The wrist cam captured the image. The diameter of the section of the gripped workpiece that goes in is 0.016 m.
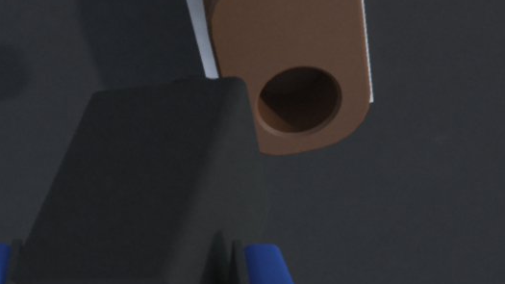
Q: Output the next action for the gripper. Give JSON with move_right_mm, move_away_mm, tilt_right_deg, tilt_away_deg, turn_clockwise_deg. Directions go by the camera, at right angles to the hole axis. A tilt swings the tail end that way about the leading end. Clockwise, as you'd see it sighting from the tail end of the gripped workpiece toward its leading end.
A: {"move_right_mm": 20.6, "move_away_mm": 11.9, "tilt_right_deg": 14, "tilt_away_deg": 7, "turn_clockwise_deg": 0}

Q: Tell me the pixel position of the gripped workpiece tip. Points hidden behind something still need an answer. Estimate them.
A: [198, 107]

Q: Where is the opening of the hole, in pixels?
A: [297, 103]

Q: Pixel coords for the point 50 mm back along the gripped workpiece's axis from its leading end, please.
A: [136, 269]

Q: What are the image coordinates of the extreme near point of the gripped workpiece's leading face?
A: [191, 76]

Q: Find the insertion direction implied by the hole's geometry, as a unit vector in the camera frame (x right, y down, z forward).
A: [0.02, -0.64, 0.77]

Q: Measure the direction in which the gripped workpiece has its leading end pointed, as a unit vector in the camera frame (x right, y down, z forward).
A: [0.28, -0.59, 0.76]

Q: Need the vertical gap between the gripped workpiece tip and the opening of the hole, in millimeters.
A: 10.3 mm
